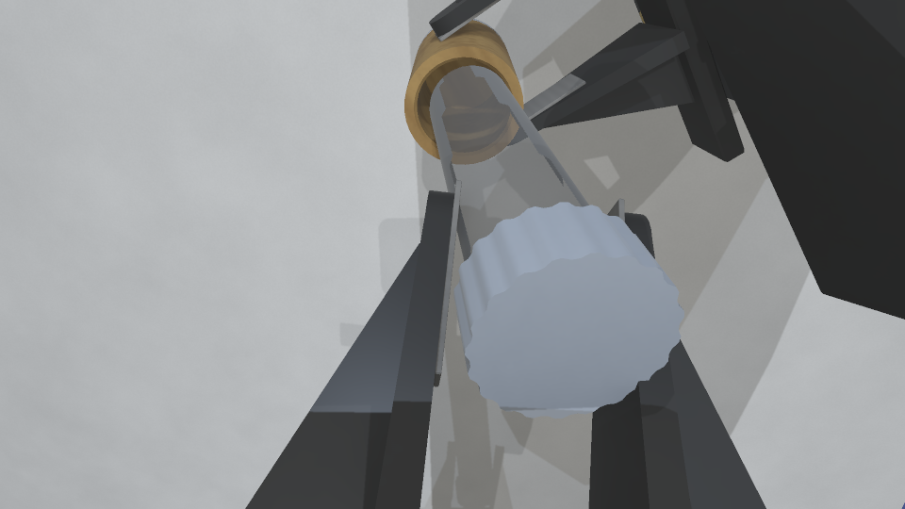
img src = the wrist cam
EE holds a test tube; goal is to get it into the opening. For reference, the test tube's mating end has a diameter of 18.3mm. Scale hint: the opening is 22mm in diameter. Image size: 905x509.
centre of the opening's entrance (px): [463, 109]
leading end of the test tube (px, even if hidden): [469, 106]
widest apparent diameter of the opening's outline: 94 px
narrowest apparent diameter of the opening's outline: 92 px
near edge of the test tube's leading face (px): [467, 68]
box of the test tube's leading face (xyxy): [433, 68, 505, 140]
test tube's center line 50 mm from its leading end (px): [517, 214]
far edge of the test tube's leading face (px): [471, 140]
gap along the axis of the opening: 3.5 mm
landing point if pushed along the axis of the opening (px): [469, 101]
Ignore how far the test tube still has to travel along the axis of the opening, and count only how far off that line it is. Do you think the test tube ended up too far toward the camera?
Yes
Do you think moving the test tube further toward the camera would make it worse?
Yes
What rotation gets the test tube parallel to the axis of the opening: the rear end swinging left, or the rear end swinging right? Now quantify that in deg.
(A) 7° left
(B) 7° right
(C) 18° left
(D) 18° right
A
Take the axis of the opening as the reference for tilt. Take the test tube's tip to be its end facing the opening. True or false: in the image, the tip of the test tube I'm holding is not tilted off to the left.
False
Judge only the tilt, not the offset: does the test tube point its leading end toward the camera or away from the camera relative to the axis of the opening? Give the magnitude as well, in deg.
toward, 1°
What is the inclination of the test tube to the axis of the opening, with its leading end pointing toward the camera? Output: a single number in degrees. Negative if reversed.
1
